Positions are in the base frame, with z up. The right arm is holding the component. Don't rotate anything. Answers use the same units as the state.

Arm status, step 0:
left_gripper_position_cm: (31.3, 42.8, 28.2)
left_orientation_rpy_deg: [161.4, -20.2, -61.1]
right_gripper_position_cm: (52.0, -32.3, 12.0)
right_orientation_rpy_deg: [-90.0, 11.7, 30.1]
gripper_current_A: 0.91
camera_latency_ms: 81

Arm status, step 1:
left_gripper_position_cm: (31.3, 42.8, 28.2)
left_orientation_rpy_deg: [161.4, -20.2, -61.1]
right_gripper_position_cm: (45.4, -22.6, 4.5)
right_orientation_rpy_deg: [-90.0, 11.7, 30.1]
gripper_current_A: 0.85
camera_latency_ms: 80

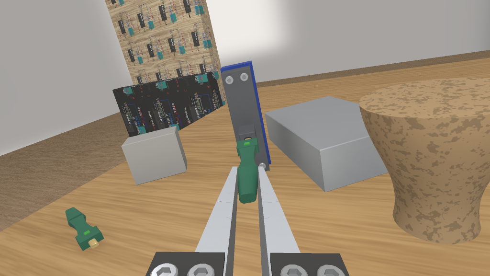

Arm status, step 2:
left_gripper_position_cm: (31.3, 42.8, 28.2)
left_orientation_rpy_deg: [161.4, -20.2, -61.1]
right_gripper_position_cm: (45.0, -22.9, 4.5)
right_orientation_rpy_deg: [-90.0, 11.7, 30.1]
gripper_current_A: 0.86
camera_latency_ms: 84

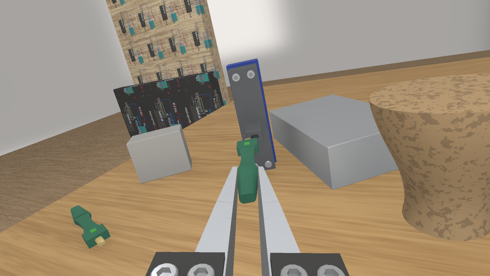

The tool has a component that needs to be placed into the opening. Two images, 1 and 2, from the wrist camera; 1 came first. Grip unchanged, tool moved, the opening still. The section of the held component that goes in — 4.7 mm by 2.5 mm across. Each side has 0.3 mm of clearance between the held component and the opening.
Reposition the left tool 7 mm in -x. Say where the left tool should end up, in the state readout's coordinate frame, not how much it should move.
(30.6, 42.8, 28.2)
